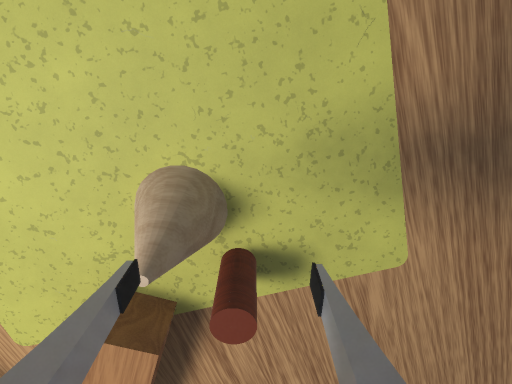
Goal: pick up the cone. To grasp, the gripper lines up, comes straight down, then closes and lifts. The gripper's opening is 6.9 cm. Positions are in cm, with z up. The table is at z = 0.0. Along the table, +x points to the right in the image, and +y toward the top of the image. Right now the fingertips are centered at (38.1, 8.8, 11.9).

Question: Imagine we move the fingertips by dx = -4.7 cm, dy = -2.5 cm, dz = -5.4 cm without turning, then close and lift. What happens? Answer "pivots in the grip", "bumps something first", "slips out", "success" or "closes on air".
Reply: success

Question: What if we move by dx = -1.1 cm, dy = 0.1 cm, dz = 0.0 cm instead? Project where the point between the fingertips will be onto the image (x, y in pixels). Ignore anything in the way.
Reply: (197, 271)

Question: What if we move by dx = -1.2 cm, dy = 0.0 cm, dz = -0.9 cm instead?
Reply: (199, 258)

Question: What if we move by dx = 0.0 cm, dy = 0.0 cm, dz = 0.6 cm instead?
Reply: (223, 281)

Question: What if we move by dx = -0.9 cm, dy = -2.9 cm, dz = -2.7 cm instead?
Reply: (214, 286)
